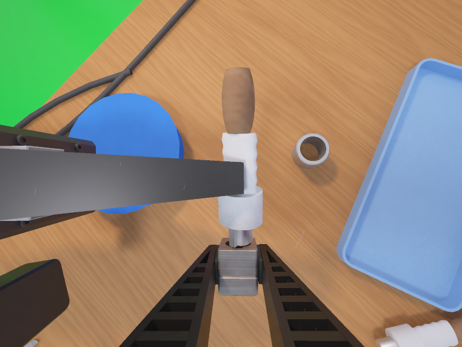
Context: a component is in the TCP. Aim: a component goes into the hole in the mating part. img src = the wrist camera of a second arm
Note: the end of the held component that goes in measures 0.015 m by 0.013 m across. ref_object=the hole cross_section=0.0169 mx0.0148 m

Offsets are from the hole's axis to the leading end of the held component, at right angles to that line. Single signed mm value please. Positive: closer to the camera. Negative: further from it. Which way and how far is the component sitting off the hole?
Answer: 5.5
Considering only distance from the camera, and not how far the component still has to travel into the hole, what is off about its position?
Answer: It is too close to the camera
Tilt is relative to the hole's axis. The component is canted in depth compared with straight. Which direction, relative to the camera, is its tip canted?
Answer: Away from the camera
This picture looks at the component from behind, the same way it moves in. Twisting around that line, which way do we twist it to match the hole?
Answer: Counterclockwise.
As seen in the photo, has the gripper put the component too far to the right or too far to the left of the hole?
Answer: It has put it too far to the right.
